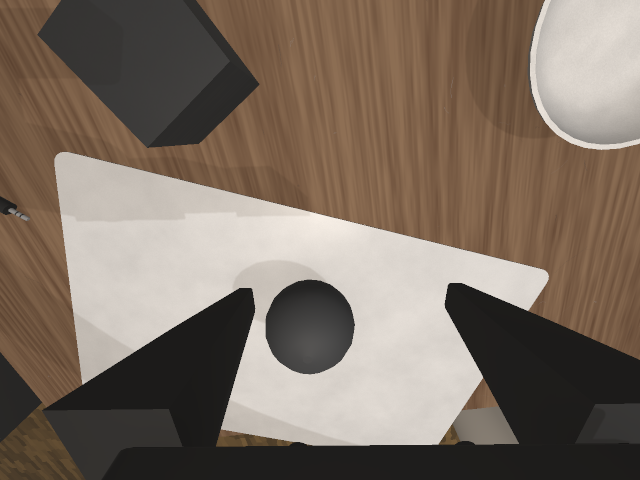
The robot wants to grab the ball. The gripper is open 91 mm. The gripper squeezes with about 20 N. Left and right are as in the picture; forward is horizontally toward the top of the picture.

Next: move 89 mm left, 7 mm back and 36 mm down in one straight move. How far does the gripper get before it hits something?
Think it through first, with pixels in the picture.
Path of the gripper's tip: (349, 296) to (197, 272)
Height above the table: 99 mm to 64 mm
Nothing is in the way.
Answer: All the way
